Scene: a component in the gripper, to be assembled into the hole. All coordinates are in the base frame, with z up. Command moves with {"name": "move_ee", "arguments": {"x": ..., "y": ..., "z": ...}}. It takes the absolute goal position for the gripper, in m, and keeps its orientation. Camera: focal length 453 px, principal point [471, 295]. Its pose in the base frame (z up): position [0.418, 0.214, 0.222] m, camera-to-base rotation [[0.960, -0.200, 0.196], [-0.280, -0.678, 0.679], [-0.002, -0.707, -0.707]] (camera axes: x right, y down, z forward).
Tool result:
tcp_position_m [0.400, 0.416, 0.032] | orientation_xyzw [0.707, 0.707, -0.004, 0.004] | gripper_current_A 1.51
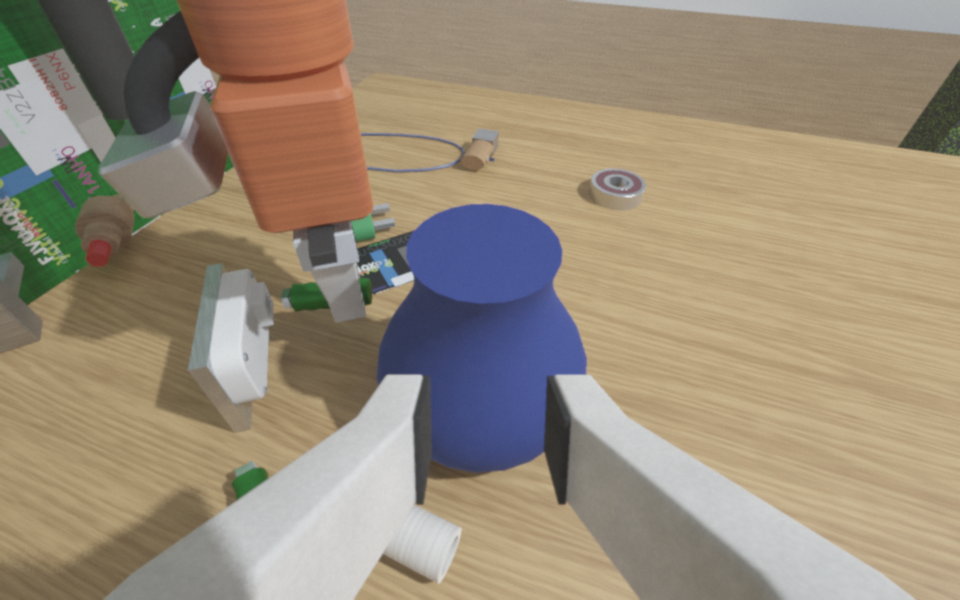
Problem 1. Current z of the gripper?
0.032 m
